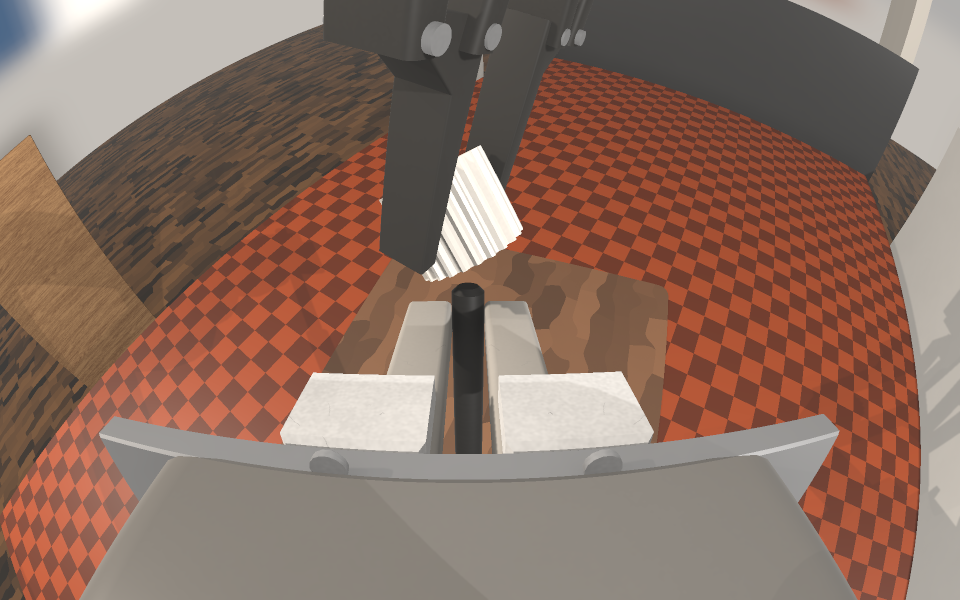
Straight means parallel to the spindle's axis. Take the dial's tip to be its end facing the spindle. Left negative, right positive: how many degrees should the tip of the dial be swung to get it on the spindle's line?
-27.6°
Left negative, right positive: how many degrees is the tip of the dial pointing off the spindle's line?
27.6°
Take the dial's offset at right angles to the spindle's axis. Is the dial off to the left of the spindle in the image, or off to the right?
It's off to the right.
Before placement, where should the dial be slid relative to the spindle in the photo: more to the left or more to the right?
It should be slid more to the left.
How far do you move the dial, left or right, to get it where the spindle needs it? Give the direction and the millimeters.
1 mm left
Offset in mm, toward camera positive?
-2 mm
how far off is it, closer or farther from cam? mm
farther, 2 mm
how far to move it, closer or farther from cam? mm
closer, 2 mm
